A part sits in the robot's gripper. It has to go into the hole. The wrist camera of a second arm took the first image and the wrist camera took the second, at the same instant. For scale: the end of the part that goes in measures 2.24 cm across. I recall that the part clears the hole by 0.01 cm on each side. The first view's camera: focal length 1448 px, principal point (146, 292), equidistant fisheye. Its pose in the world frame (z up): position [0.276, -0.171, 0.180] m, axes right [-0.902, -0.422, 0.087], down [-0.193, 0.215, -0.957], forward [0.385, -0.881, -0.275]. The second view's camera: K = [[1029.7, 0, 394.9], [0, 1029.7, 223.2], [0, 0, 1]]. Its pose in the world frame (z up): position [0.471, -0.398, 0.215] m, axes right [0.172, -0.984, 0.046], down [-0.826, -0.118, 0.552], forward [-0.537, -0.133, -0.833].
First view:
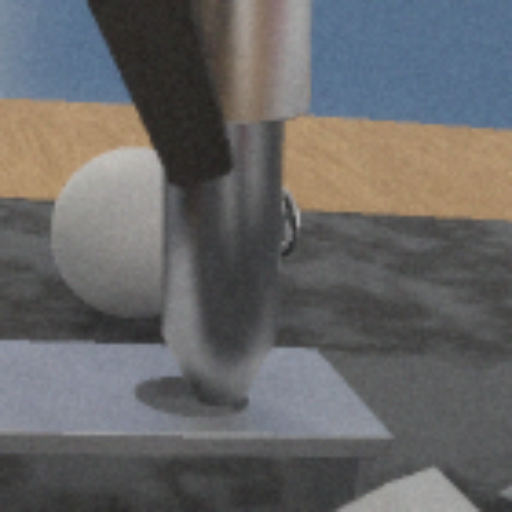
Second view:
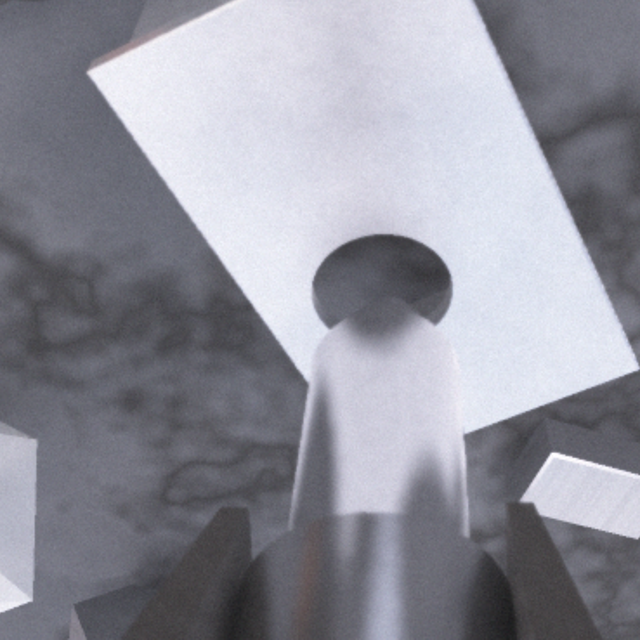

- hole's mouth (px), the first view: (191, 396)
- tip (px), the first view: (219, 396)
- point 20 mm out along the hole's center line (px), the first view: (201, 298)
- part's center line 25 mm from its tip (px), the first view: (221, 274)
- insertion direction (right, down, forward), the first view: [-0.09, 0.96, 0.28]
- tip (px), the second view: (387, 321)
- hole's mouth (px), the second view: (382, 292)
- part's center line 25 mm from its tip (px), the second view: (383, 423)
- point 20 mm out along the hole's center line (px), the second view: (387, 377)
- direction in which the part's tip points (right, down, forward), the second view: [0.02, -0.49, 0.87]
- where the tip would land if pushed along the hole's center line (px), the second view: (387, 318)
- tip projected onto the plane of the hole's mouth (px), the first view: (218, 399)
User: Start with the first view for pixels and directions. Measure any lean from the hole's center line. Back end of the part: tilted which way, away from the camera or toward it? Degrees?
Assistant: Toward the camera, 3°
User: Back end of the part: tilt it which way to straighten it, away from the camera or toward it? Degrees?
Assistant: Away from the camera, 3°
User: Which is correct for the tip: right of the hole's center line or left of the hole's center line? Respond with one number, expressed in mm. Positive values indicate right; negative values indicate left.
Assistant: 5.4
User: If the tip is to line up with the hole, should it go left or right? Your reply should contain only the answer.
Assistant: left
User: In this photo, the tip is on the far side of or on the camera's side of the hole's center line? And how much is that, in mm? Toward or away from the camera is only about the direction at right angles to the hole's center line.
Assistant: 0.2 mm to the camera's side
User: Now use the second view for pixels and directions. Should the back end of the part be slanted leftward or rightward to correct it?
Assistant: It should be slanted rightward.
